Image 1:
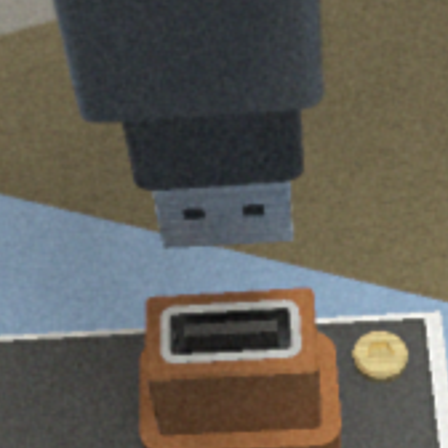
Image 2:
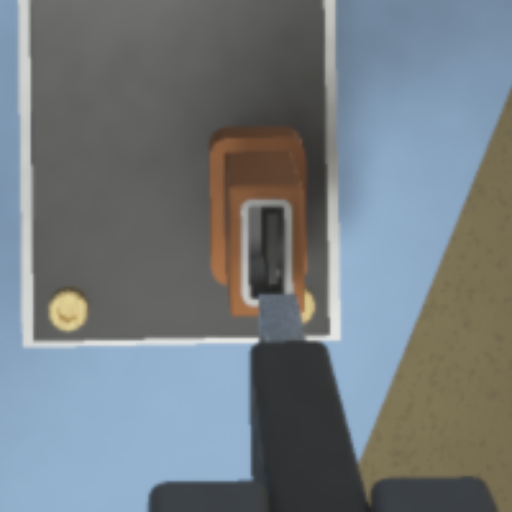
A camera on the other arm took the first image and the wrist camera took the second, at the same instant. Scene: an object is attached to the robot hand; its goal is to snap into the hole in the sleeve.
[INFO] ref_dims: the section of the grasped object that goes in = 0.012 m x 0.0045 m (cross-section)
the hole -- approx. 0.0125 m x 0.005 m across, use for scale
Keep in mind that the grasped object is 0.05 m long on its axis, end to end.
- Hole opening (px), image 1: (230, 331)
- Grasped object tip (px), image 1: (227, 226)
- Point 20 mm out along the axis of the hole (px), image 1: (215, 224)
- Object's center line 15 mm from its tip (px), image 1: (215, 129)
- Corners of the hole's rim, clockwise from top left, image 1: (169, 314), (290, 307), (292, 349), (169, 355)
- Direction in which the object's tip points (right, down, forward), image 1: [0.15, 0.55, 0.82]
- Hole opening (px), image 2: (266, 252)
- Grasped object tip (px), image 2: (278, 344)
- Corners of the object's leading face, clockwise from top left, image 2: (257, 293), (296, 292), (298, 396), (259, 397)
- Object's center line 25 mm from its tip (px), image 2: (304, 494)
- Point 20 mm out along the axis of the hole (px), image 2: (283, 331)
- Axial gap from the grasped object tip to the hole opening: 20.7 mm
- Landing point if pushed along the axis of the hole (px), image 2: (261, 260)
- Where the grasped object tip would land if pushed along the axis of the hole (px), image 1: (241, 336)
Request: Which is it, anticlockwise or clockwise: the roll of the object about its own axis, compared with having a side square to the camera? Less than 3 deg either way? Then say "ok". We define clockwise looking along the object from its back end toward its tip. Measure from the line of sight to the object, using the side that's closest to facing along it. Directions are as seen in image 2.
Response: Clockwise
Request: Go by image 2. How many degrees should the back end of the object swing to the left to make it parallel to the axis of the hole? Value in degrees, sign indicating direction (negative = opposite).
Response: 0
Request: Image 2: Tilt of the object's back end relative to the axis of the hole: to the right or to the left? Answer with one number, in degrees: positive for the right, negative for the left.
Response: 0
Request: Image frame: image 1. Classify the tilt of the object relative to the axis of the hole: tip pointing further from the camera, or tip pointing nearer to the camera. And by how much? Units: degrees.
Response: 0 deg
